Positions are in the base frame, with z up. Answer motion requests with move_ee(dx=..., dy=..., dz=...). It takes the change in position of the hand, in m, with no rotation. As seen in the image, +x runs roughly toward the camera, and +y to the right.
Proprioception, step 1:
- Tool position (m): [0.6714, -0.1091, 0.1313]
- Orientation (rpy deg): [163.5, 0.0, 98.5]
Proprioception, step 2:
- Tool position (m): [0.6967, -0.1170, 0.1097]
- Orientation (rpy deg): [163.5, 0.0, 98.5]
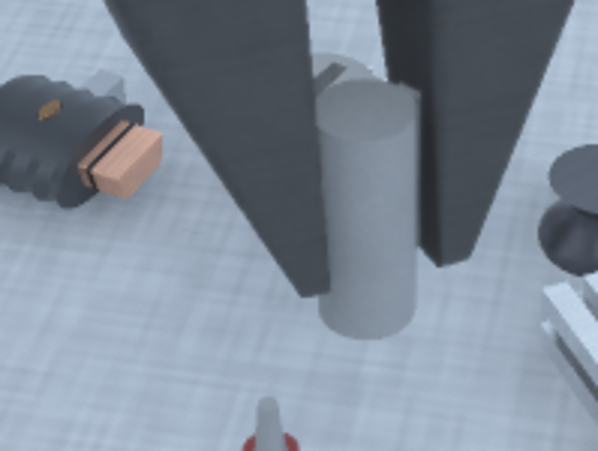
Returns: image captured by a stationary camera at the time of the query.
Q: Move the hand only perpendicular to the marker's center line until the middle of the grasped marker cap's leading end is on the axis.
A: move_ee(dx=0.0062, dy=-0.0147, dz=0.0000)
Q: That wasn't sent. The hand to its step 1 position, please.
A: move_ee(dx=-0.0253, dy=0.0079, dz=0.0216)
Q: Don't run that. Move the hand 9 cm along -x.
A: move_ee(dx=-0.0900, dy=0.0000, dz=0.0000)
